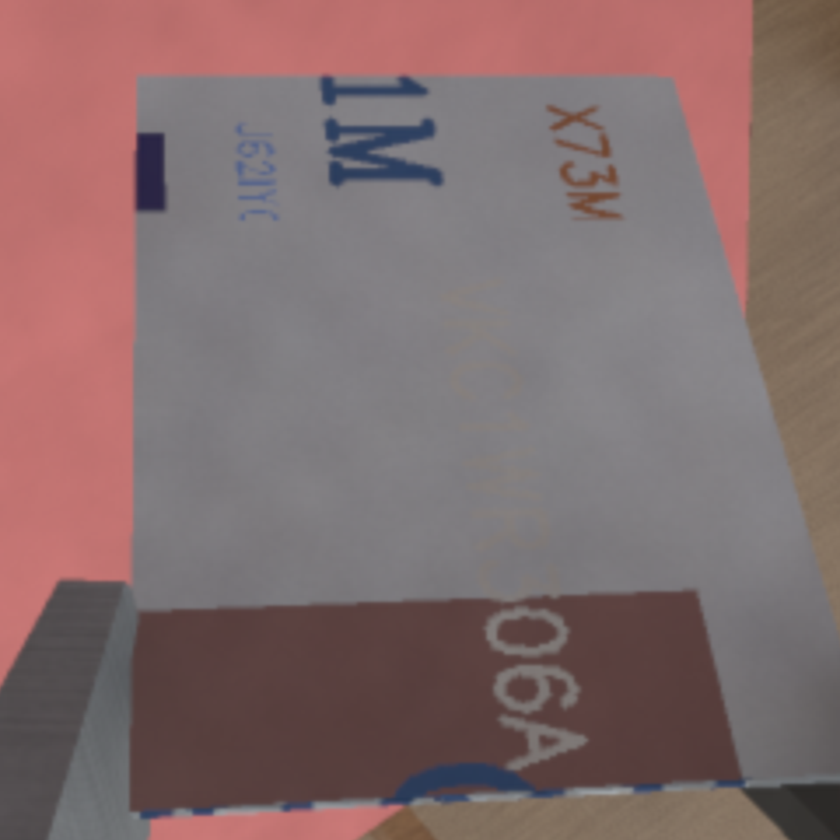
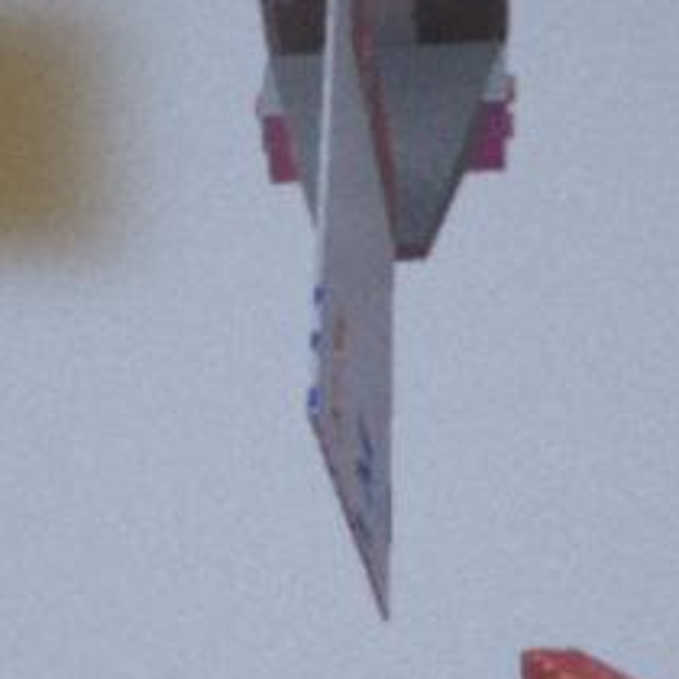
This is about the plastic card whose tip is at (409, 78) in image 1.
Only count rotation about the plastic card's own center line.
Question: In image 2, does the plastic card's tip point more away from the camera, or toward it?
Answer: Toward
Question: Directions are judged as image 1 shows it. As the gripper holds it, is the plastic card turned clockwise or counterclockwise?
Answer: Clockwise
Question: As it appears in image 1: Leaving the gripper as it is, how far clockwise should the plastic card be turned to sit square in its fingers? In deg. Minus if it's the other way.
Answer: -5
